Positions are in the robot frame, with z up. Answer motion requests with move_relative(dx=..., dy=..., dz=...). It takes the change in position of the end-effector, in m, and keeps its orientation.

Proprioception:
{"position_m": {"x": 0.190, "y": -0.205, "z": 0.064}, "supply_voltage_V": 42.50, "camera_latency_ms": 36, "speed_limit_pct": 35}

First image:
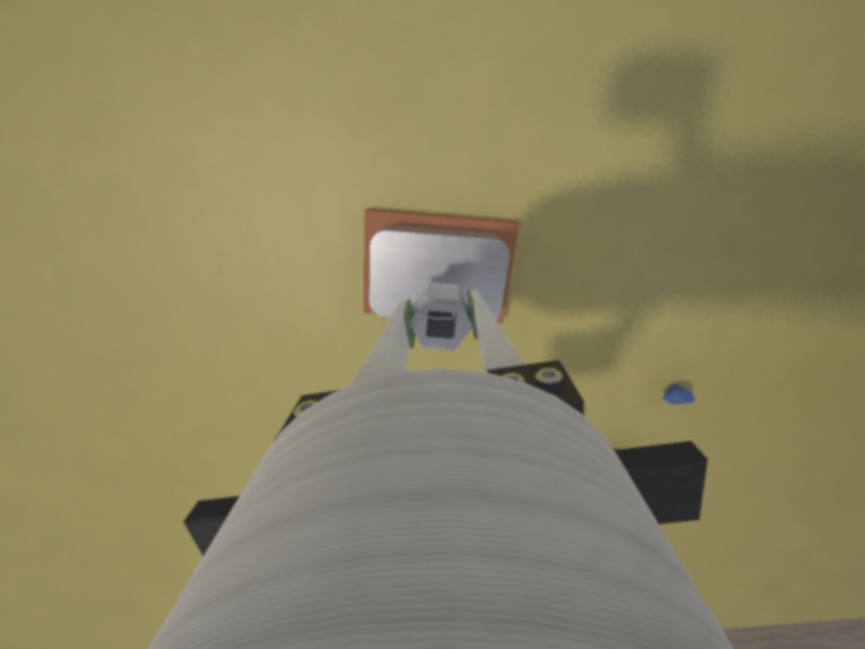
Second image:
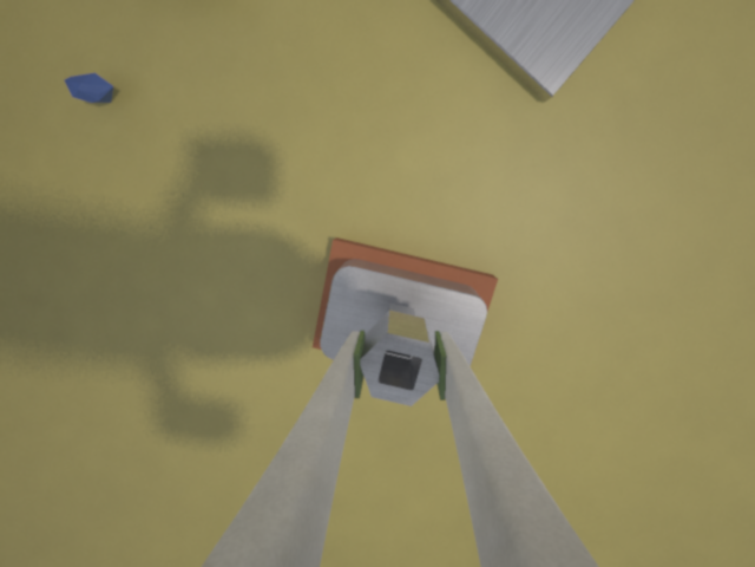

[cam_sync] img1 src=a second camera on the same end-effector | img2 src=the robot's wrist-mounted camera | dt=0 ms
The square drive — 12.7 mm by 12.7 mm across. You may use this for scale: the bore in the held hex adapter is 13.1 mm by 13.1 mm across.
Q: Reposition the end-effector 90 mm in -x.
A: move_relative(dx=-0.090, dy=0.000, dz=0.000)
